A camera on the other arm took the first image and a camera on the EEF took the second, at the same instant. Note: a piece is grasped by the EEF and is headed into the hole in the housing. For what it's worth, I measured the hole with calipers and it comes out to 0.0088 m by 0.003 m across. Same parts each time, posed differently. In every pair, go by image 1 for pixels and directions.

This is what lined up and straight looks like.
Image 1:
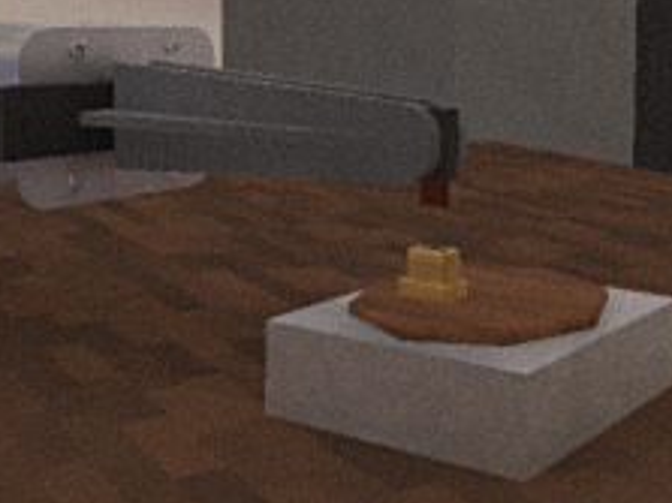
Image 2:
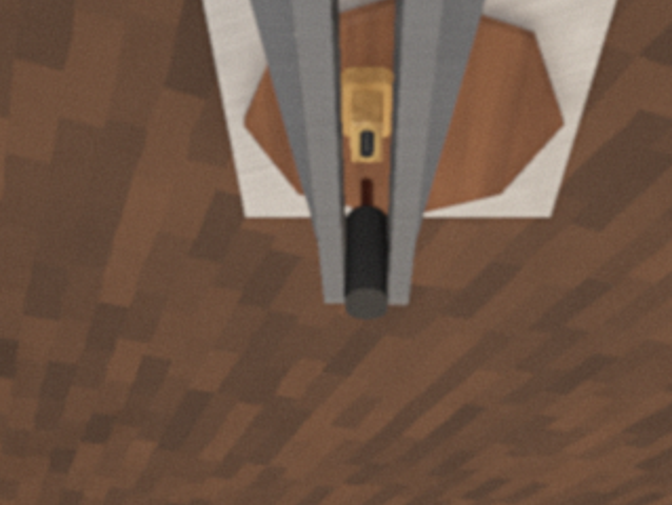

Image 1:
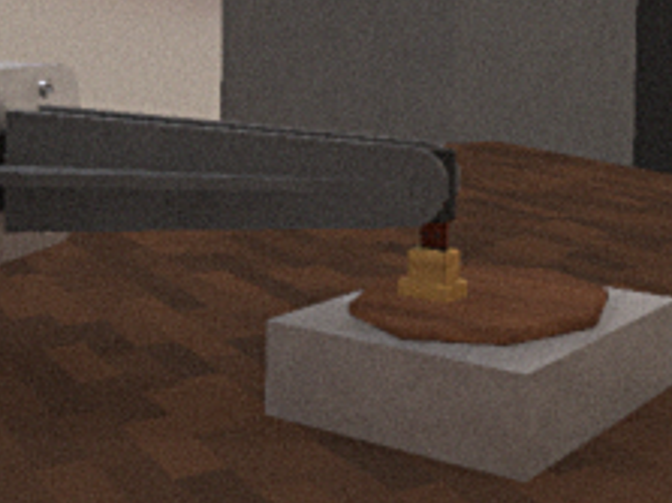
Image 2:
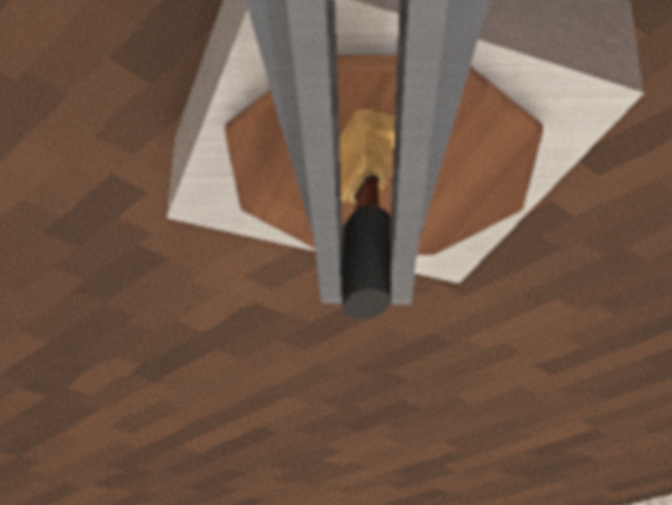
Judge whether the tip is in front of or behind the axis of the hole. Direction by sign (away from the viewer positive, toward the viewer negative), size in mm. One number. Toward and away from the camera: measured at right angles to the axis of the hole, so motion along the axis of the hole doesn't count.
+0.1

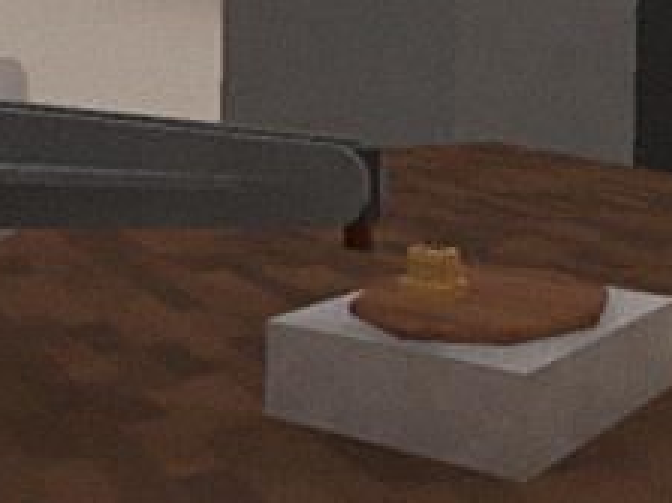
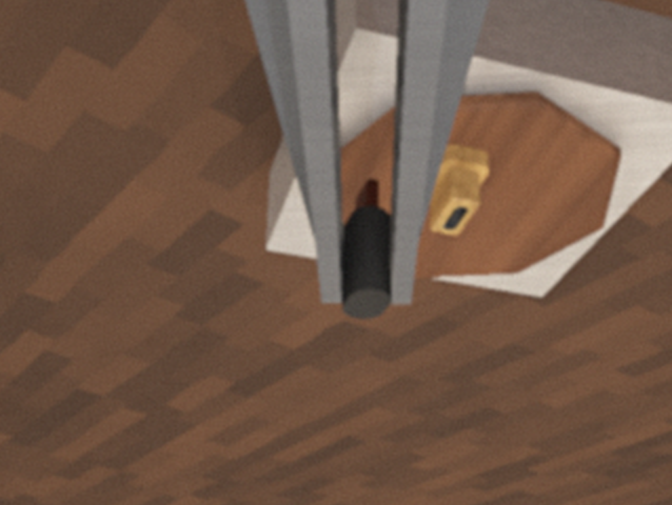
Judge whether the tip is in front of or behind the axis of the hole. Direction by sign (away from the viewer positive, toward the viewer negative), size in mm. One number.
-12.1

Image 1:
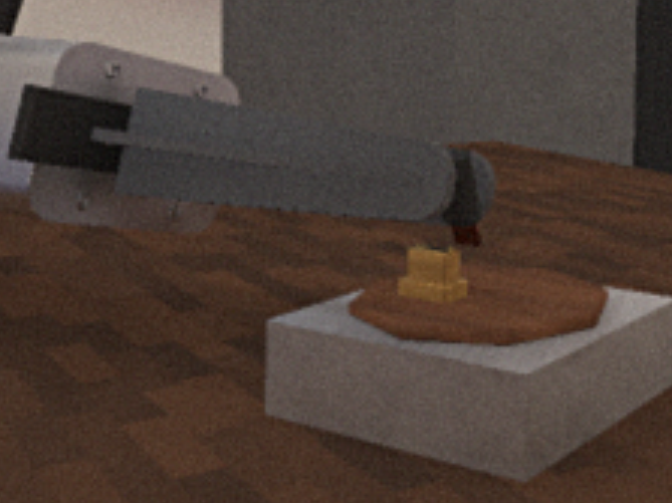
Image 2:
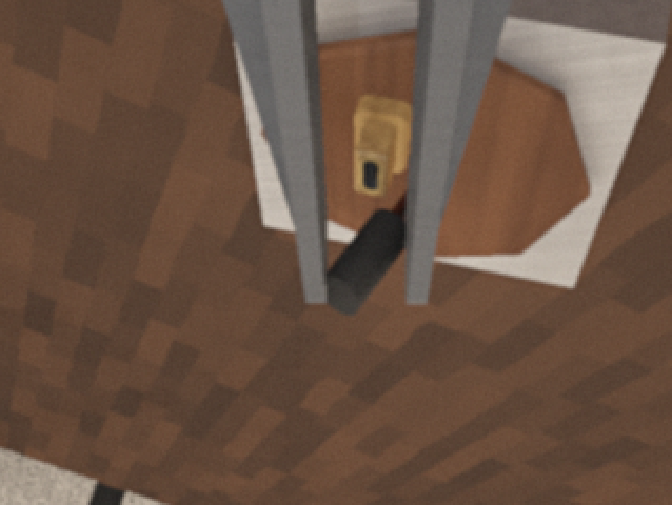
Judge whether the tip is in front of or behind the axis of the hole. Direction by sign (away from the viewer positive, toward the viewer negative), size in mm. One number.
+3.5

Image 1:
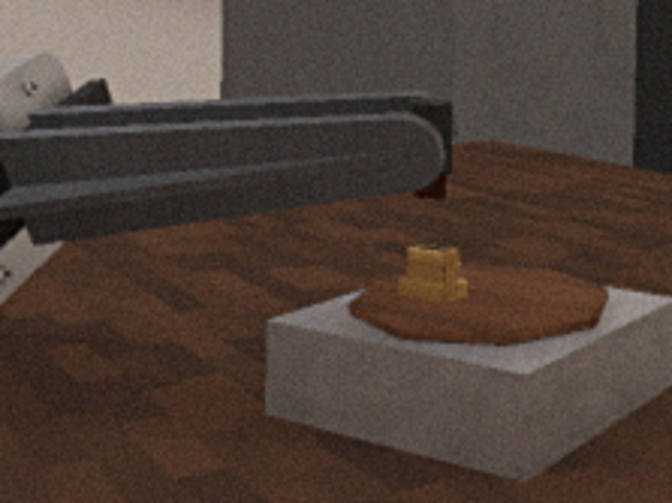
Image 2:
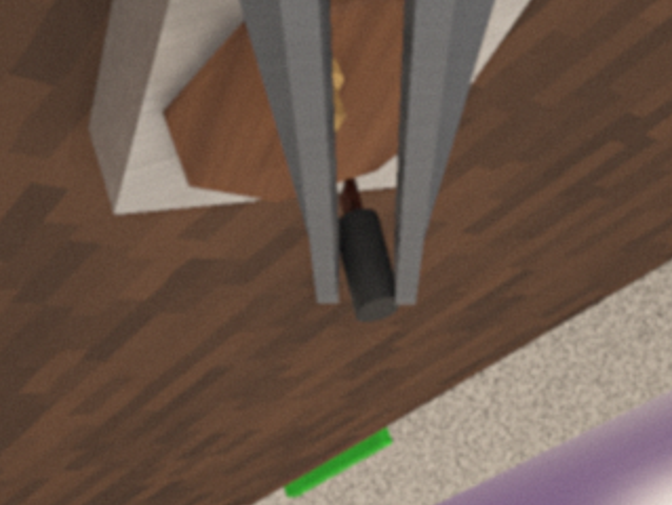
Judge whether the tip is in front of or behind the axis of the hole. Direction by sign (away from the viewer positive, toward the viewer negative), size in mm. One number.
+1.0
